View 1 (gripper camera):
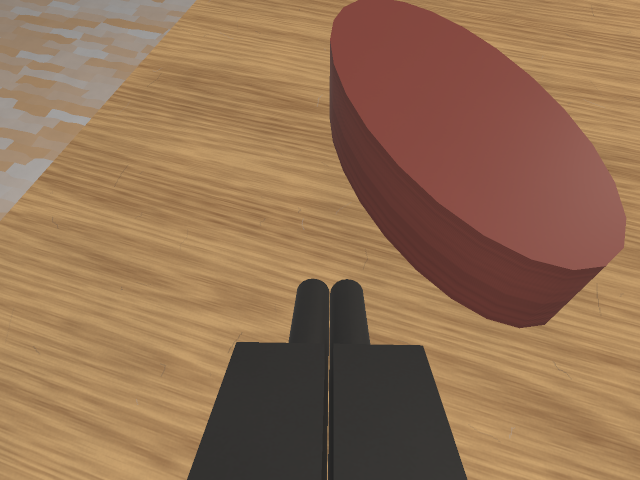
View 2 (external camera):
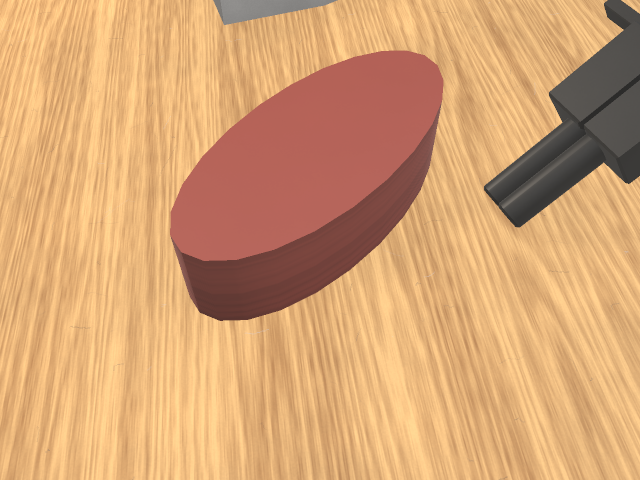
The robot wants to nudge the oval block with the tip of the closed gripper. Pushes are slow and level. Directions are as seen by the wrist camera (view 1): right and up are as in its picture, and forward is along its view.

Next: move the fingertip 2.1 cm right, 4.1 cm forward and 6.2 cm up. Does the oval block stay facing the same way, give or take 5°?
No
